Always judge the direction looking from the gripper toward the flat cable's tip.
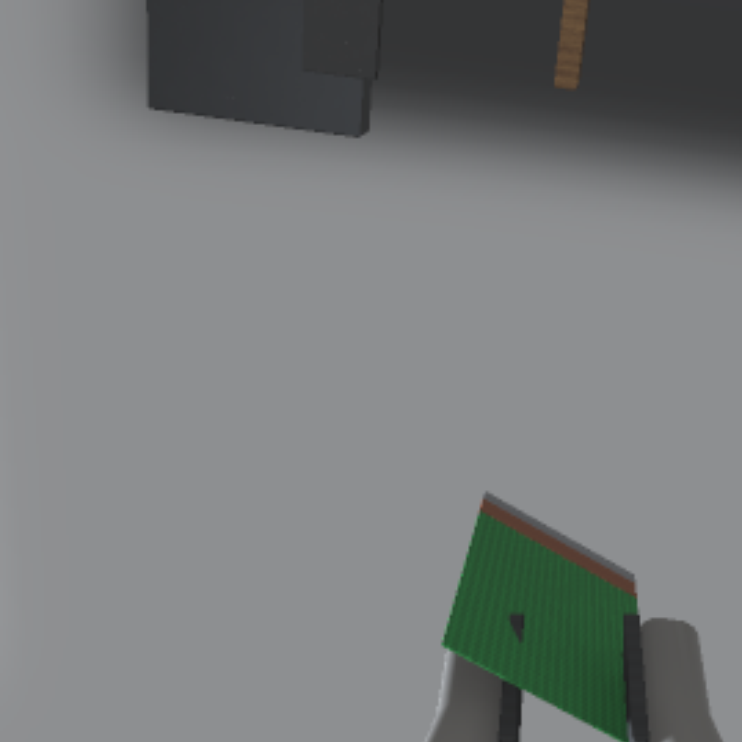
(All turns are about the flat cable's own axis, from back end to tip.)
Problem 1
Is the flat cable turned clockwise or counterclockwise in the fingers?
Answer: Clockwise

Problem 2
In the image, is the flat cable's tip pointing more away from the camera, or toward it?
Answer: Away

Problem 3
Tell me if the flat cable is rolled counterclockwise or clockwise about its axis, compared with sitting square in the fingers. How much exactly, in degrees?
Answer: 31 deg clockwise
